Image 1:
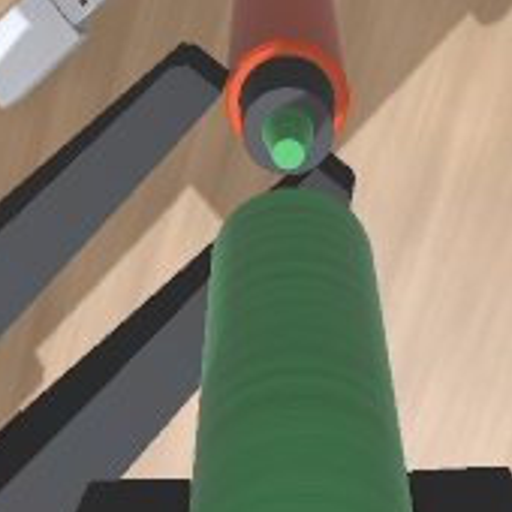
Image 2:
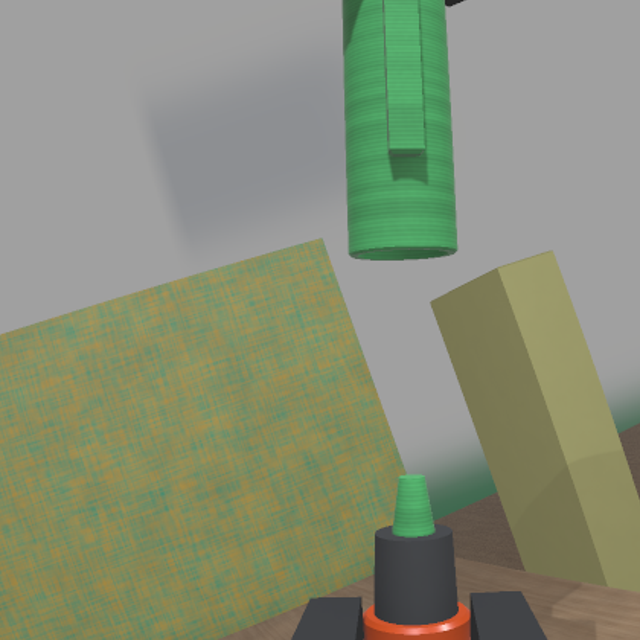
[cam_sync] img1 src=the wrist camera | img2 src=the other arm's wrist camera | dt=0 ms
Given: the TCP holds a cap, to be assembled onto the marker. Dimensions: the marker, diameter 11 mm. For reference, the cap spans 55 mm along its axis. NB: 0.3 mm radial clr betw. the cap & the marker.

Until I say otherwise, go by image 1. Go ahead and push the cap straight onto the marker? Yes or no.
Yes. It's lined up and straight, so slide it straight on.
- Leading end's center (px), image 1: (292, 261)
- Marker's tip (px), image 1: (288, 154)
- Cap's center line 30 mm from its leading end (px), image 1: (297, 433)
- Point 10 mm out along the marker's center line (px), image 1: (289, 188)
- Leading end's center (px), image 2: (403, 254)
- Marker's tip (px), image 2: (411, 476)
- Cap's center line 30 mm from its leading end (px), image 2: (394, 32)
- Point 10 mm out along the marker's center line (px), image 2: (409, 398)
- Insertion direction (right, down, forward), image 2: [0.04, 1.00, -0.02]
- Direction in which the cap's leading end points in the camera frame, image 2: [0.04, 1.00, -0.02]
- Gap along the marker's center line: 28.1 mm
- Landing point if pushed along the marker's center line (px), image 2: (411, 476)
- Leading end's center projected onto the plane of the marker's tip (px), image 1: (288, 153)
